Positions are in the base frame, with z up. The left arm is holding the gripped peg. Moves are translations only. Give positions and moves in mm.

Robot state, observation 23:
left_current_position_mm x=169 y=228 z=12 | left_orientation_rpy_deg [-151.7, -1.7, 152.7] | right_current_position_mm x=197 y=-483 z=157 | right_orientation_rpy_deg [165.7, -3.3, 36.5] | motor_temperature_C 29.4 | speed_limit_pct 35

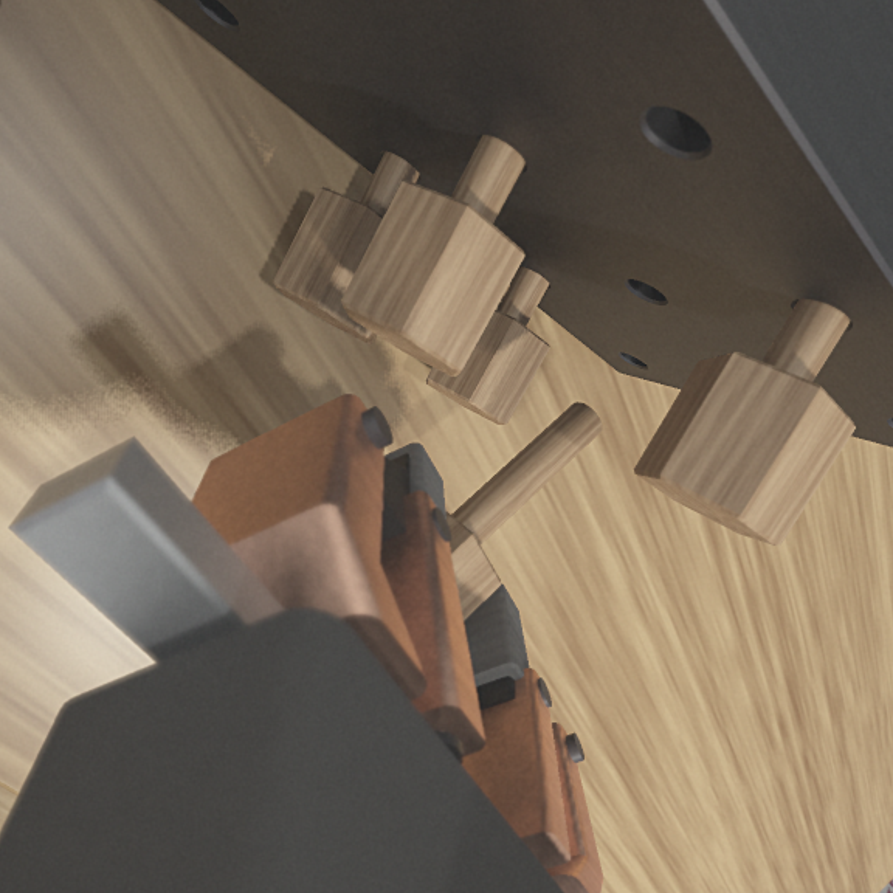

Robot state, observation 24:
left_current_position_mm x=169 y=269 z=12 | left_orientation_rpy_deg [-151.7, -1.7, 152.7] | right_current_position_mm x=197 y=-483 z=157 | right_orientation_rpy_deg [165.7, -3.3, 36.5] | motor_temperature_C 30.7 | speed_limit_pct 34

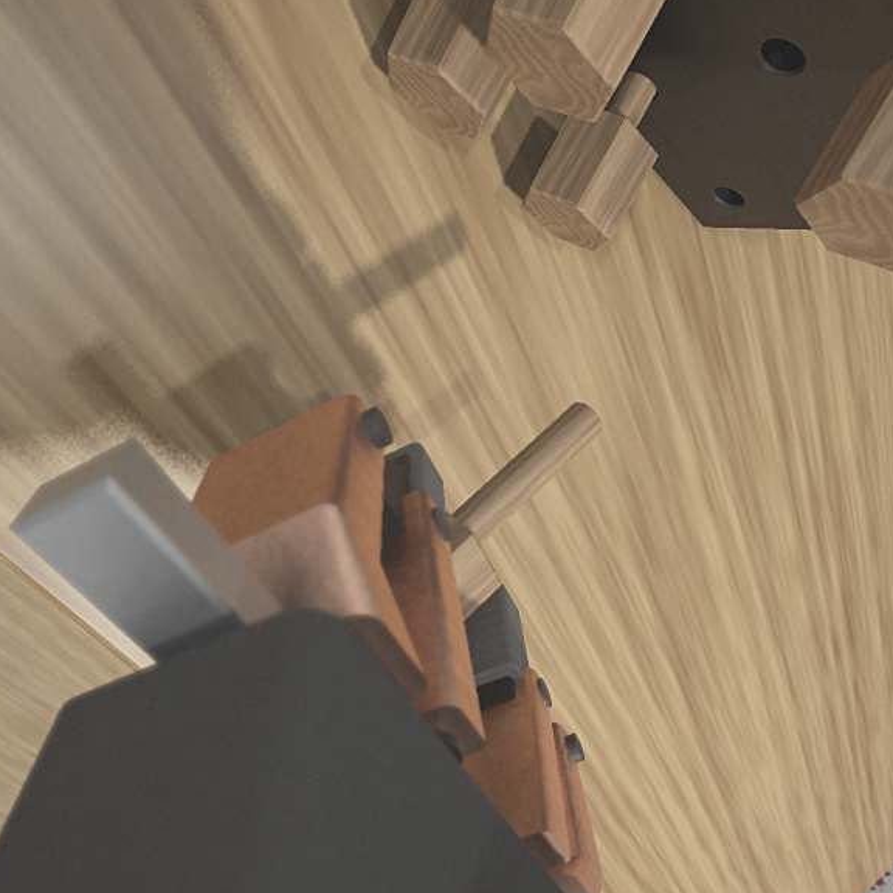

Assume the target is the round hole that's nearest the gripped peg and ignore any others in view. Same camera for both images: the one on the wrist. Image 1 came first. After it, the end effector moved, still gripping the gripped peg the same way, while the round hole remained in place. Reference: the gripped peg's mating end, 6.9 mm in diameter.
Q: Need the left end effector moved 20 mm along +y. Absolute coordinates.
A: x=169 y=289 z=12
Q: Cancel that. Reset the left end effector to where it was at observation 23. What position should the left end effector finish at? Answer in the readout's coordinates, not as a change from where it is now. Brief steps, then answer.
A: Now at x=169 y=269 z=12
Move by x=0 y=-41 z=0
x: 169 + 0 = 169
y: 269 - 41 = 228
z: 12 + 0 = 12
Final answer: x=169 y=228 z=12
